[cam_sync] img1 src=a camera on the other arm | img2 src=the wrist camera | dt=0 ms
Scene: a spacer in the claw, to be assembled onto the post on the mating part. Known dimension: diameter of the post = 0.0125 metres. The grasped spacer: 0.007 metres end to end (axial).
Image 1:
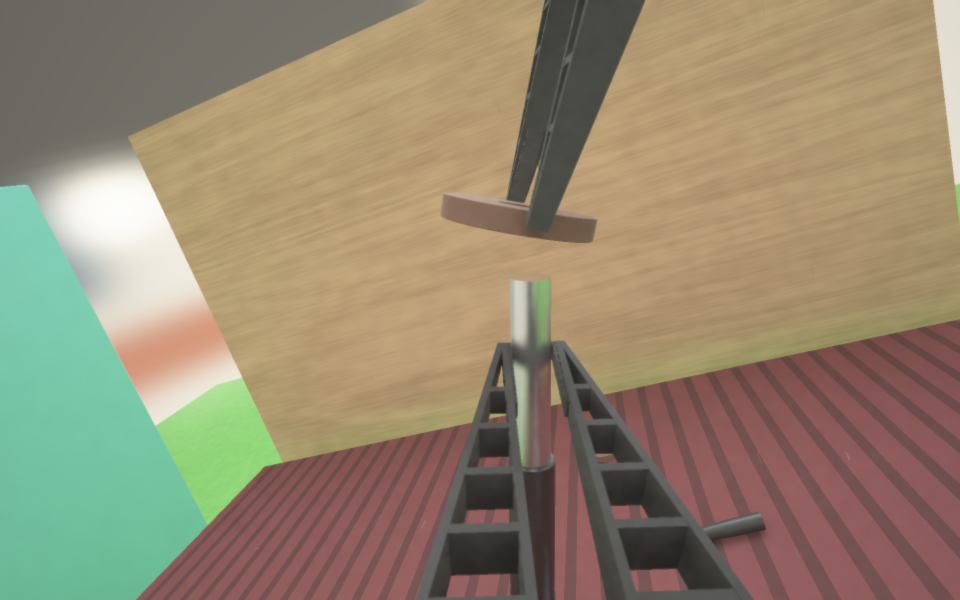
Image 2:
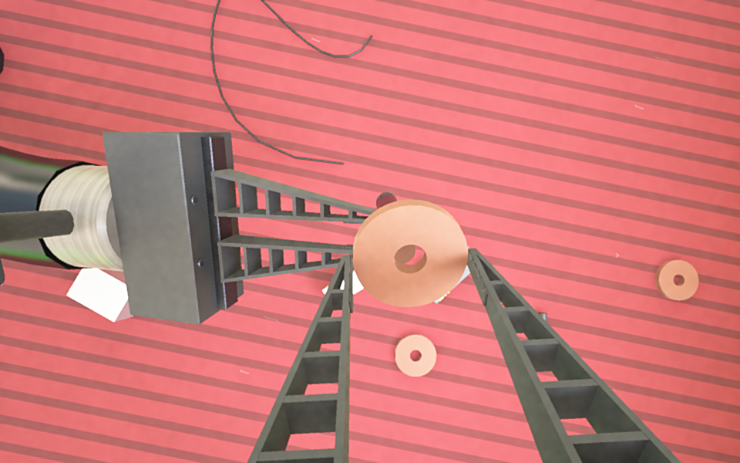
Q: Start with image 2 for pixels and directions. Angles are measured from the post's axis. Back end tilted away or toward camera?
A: away
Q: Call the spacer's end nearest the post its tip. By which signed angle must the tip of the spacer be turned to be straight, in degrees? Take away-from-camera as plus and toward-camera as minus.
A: +10°
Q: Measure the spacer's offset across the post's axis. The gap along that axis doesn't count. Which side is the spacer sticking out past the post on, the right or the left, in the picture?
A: right
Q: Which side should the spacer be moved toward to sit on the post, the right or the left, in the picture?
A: left
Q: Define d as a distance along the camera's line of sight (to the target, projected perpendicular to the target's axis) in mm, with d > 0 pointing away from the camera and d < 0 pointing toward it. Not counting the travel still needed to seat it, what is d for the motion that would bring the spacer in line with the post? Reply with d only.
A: 3.3
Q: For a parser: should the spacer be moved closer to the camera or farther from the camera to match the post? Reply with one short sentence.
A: It should be moved farther from the camera.
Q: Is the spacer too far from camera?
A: No
